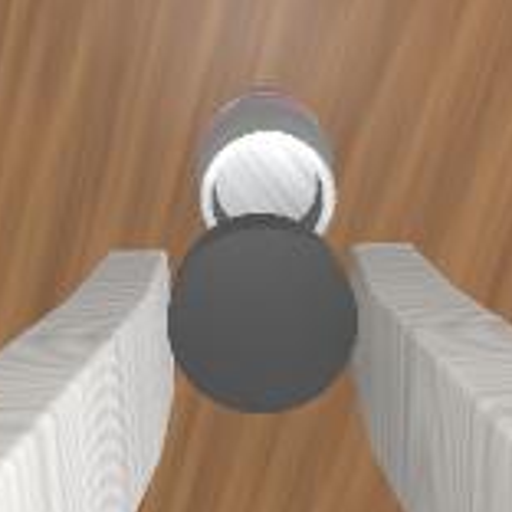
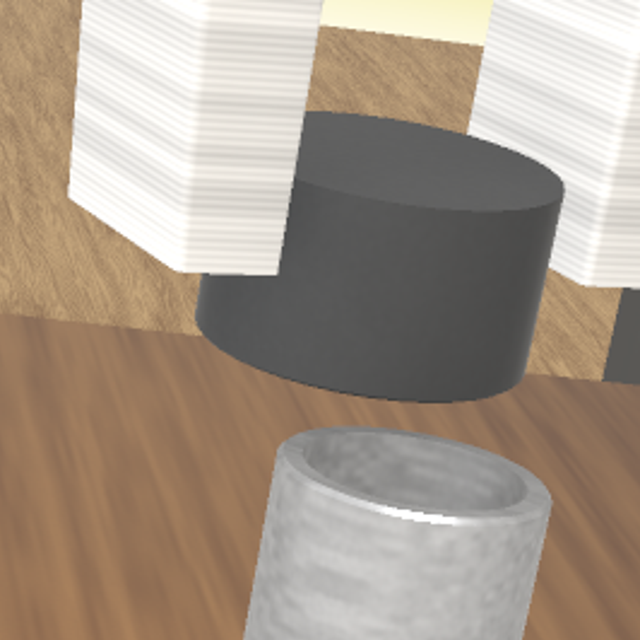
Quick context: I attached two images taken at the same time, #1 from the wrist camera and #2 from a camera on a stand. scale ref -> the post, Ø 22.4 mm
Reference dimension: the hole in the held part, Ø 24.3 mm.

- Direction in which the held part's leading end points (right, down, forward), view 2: [-0.13, 0.89, 0.44]

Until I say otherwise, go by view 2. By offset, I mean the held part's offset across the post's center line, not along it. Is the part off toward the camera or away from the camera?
away from the camera

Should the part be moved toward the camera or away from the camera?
toward the camera
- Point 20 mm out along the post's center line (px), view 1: (269, 221)
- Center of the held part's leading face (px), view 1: (260, 299)
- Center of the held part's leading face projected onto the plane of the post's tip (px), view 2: (346, 408)
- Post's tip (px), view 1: (267, 198)
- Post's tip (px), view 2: (415, 470)
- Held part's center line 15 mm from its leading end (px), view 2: (392, 170)

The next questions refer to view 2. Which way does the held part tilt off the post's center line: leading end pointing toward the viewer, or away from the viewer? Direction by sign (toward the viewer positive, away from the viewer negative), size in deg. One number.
-2

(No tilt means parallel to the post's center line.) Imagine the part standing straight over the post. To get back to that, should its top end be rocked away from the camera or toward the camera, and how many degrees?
Away from the camera, 2 degrees.
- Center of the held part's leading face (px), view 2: (358, 344)
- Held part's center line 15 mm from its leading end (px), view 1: (262, 321)
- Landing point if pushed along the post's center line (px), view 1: (260, 290)
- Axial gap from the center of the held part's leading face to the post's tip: 6 mm
